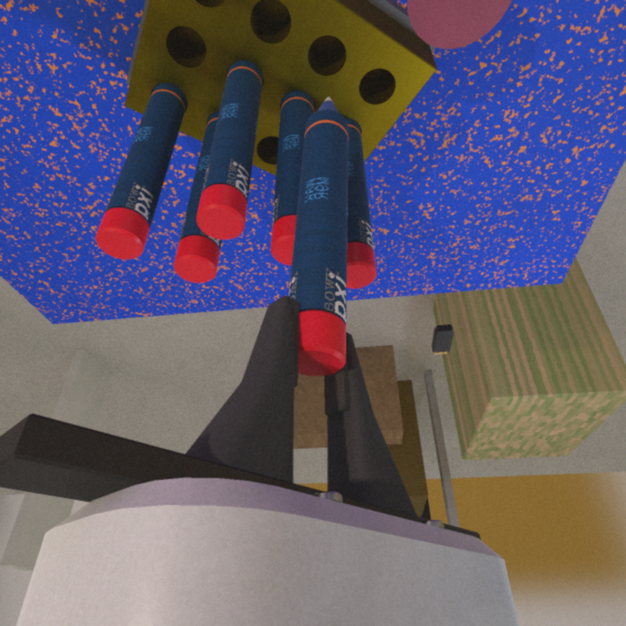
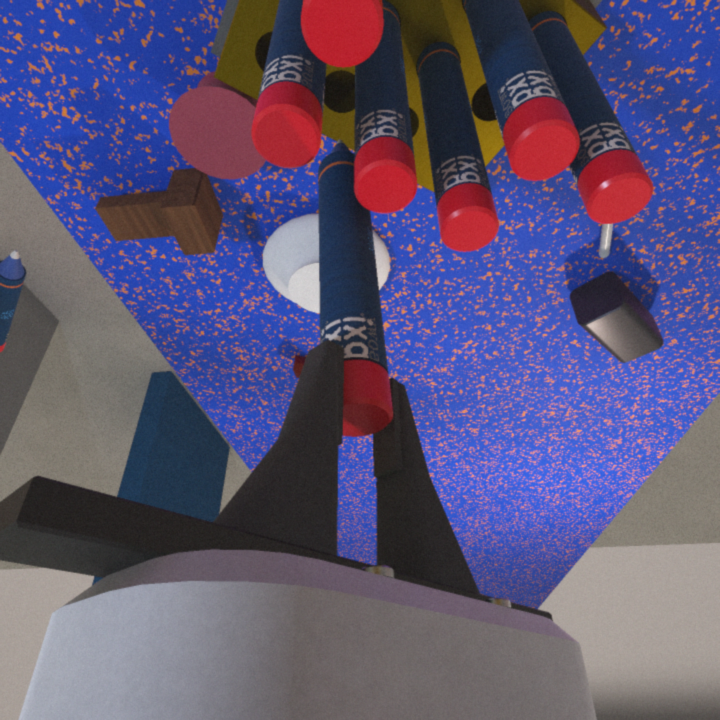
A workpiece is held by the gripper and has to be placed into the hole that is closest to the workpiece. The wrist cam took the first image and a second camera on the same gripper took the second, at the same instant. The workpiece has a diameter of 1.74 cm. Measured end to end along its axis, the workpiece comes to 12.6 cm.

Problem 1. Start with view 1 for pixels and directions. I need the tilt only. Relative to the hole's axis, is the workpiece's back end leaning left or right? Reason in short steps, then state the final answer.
Leading end at (328, 98)
50 mm back along its center line: (324, 176)
If it were straight, that would be at (331, 172)
The difference has a component of 7.7 px left
At about 2.74 px/mm, that's 7.7 / 2.74 = 2.8 mm
Its back end leans asin(2.8 / 50) = 3° that way, so its leading end points right
Answer: Left
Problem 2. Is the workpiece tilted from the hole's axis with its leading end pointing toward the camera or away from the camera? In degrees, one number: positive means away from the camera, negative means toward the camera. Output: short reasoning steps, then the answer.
If it were straight, the workpiece would be seen about 29° from end-on
It's seen about 31° from end-on
Its back end leans 31 - 29 = 2° away from the camera, so its leading end points toward the camera
Answer: -2
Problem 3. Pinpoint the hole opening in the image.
(327, 56)
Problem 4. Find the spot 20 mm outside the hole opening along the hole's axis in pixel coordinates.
(328, 77)
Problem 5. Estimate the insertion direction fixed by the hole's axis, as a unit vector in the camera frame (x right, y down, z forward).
[0.00, -0.81, 0.58]
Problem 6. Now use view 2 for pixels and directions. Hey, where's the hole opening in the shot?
(341, 92)
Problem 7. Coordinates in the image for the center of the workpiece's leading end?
(340, 141)
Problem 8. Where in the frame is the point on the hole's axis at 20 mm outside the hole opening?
(340, 117)
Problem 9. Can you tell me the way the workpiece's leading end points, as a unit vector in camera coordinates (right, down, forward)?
[-0.06, -0.79, 0.61]
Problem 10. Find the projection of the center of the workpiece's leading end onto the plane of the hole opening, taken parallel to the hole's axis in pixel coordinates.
(341, 92)
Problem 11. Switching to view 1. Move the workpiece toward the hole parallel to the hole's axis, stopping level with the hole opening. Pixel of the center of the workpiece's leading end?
(326, 56)
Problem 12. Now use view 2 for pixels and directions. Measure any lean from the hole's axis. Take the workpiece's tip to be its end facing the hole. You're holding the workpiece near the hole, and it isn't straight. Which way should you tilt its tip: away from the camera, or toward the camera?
toward
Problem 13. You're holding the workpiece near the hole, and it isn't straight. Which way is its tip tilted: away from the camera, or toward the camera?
away
